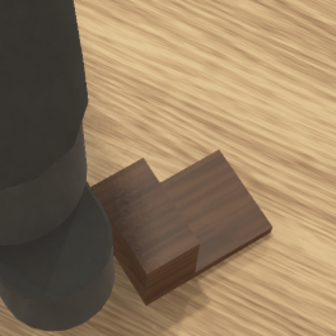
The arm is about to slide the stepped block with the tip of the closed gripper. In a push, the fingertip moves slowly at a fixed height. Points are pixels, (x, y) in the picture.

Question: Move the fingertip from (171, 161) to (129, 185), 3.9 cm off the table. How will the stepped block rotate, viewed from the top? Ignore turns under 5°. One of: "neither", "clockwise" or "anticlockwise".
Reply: anticlockwise
